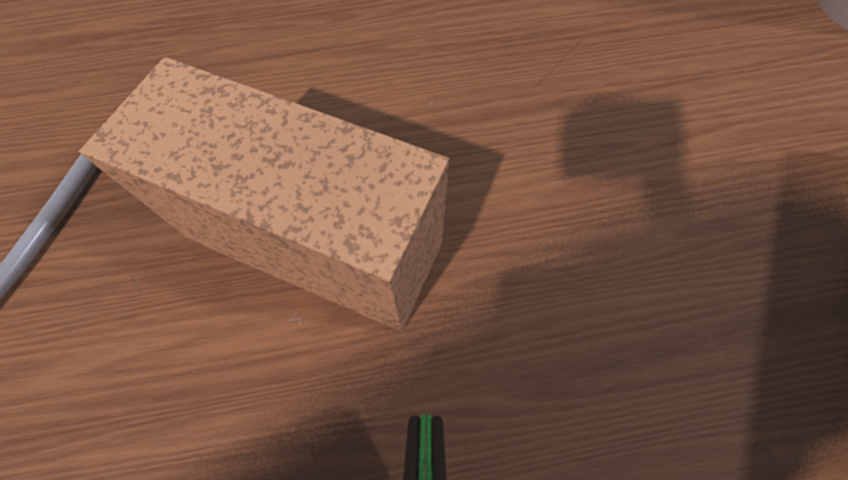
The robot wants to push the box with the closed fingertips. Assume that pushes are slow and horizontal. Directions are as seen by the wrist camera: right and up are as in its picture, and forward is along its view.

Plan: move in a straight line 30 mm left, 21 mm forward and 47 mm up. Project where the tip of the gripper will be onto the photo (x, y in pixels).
(320, 254)

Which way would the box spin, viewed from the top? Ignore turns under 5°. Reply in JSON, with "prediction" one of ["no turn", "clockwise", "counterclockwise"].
{"prediction": "counterclockwise"}

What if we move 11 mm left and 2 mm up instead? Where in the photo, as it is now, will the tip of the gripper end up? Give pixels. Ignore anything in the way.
(380, 441)

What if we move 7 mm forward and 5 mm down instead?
(425, 457)
